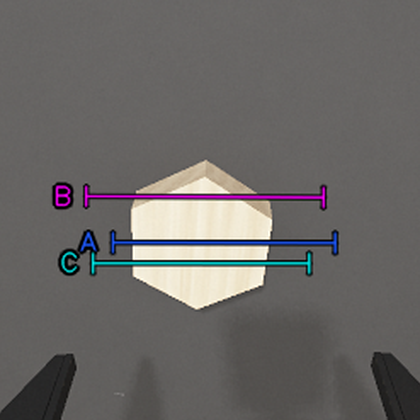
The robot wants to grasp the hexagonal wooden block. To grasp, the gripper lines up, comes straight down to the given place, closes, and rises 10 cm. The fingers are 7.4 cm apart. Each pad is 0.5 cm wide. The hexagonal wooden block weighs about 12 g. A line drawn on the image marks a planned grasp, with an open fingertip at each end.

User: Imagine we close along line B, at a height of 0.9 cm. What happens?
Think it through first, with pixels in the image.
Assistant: Open fingertips: (86, 196) and (323, 197)
Way in: clear.
The fingers overlap it by 0.4 cm from their tips.
They meet a corner or a slope.
That's too steep for friction to hold.
Answer: It slips out as the fingers close.
